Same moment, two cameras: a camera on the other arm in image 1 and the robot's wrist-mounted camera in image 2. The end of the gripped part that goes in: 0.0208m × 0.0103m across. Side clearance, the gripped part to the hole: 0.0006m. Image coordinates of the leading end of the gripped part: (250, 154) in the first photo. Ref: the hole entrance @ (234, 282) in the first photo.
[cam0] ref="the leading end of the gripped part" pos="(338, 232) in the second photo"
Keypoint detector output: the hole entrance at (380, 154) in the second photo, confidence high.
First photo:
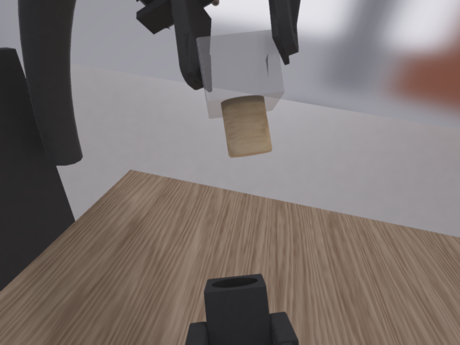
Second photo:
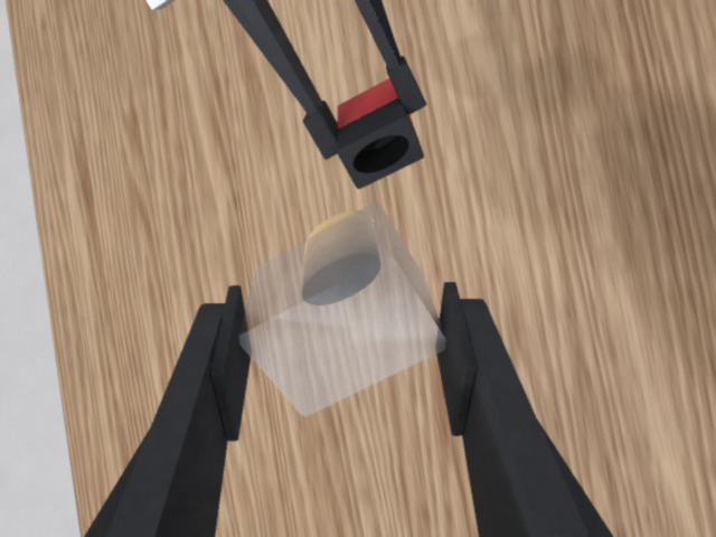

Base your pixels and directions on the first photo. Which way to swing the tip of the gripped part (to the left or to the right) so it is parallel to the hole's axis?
Left
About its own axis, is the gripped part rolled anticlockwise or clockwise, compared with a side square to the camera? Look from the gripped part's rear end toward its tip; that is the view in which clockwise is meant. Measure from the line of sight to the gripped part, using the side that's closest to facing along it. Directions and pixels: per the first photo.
Anticlockwise
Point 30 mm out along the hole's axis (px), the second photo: (387, 188)
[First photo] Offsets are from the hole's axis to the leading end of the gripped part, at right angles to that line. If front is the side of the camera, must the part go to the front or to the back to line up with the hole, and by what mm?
To the back, 6.9 mm.
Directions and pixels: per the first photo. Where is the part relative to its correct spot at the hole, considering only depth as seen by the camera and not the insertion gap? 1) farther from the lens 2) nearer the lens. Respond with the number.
2
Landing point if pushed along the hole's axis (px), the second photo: (337, 154)
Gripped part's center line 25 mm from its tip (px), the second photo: (340, 278)
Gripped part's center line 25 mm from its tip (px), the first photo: (242, 102)
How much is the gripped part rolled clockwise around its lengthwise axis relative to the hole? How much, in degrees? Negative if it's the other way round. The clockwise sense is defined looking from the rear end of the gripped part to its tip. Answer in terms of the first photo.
-3
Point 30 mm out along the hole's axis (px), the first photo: (228, 218)
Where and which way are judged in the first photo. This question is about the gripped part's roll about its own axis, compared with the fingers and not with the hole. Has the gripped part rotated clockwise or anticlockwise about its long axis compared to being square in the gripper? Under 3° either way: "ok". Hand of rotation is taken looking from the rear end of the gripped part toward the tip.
Anticlockwise
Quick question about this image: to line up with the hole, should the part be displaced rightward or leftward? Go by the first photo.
It should be displaced leftward.
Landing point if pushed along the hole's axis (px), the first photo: (265, 285)
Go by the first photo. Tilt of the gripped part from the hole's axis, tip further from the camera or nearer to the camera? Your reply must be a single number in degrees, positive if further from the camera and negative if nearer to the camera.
+2
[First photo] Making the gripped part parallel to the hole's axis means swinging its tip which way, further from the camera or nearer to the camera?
Nearer
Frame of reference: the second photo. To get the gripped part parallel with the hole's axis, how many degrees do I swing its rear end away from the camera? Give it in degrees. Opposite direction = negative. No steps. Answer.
+3
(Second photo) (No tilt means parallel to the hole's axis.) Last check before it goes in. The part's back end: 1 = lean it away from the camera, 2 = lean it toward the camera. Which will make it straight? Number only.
1
